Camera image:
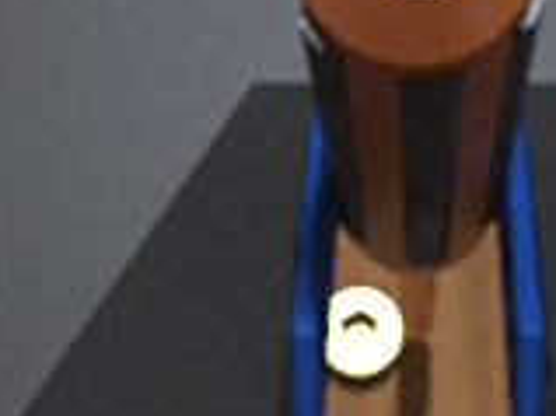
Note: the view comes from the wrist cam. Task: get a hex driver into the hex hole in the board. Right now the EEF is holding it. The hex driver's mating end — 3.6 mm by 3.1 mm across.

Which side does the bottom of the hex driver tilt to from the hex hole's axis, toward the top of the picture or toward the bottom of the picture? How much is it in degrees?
0°

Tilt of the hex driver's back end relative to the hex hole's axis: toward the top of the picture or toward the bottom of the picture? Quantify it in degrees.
0°

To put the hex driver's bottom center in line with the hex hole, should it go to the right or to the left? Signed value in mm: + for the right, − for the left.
-5.8

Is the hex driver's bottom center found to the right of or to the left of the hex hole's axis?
right

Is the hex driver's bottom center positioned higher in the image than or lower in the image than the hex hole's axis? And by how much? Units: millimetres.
higher, 0.5 mm

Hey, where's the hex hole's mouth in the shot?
(359, 330)

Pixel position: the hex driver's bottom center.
(416, 322)

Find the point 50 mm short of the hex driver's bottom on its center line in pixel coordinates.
(416, 240)

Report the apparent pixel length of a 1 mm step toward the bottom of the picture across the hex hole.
10.2

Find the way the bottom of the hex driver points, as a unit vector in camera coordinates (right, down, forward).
[0.00, 0.40, 0.92]

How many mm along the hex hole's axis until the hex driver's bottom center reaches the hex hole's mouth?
Hard to tell from nearly end-on: roughly 0 to 6 mm. A look from the side would settle it.

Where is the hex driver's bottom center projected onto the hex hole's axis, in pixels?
(359, 328)

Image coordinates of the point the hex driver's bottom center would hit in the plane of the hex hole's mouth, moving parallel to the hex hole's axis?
(416, 325)
